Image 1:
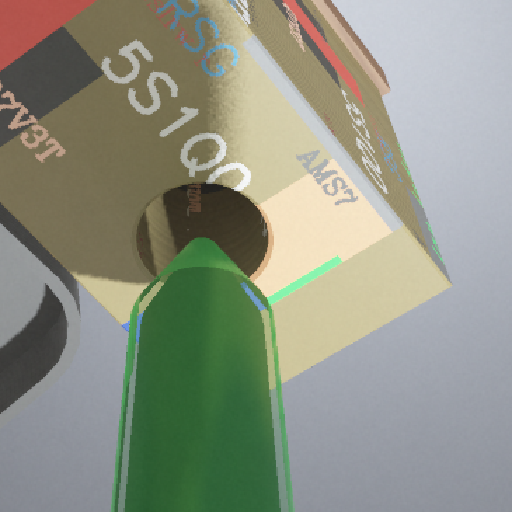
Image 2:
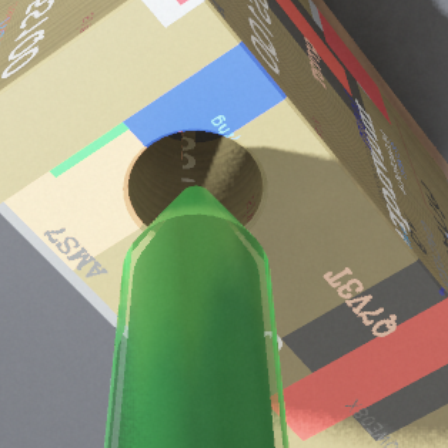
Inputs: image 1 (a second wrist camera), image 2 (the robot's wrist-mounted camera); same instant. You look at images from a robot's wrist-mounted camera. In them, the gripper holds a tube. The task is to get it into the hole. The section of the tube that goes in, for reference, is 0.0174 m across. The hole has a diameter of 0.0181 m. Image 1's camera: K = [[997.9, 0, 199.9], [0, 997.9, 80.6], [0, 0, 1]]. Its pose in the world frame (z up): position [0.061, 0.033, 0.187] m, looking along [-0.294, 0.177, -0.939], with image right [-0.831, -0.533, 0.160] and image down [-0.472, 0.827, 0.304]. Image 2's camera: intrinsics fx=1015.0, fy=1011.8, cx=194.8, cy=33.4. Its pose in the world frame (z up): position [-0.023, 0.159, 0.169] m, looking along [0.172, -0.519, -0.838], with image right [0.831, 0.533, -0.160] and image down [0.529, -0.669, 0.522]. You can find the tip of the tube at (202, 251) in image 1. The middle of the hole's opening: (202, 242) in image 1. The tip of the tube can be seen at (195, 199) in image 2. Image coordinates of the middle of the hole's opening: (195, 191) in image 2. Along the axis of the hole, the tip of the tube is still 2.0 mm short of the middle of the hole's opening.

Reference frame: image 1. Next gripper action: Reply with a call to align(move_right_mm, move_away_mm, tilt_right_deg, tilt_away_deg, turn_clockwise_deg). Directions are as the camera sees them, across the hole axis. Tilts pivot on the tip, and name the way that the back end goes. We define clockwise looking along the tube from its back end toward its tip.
align(0.1, 0.0, 0, 0, 0)
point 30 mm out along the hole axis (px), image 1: (202, 399)
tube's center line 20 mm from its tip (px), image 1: (202, 350)
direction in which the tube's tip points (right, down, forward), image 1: [0.00, -0.42, 0.91]
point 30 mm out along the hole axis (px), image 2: (195, 349)
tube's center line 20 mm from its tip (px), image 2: (196, 300)
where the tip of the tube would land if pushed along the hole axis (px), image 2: (195, 191)
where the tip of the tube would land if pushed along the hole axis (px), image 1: (202, 242)
